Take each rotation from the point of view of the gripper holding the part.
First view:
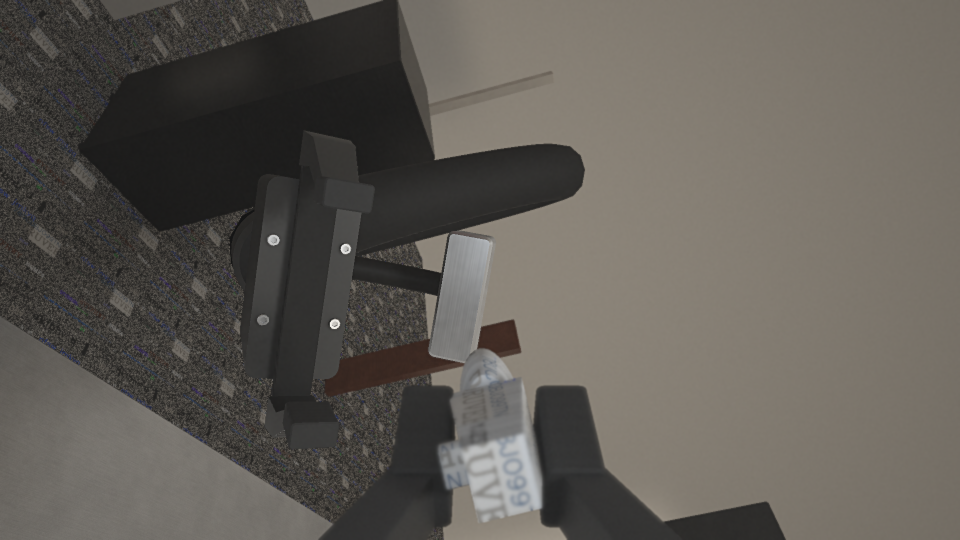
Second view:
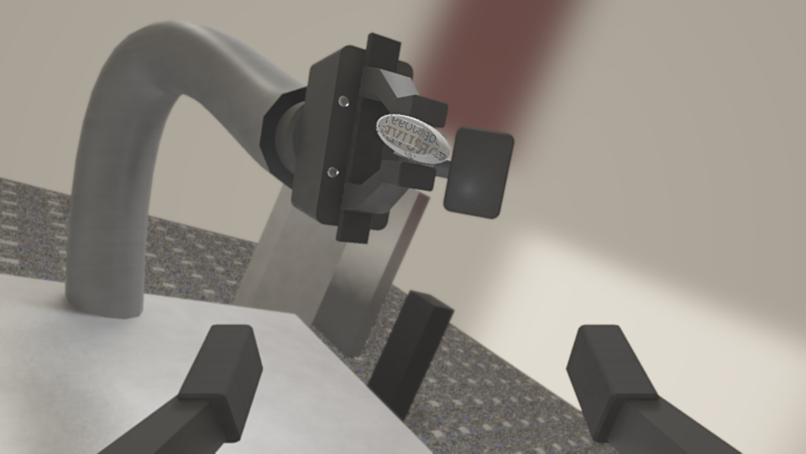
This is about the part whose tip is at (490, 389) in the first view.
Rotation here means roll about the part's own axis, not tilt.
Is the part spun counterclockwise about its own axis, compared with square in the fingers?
yes

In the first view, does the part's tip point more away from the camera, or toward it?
away

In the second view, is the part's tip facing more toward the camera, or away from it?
toward
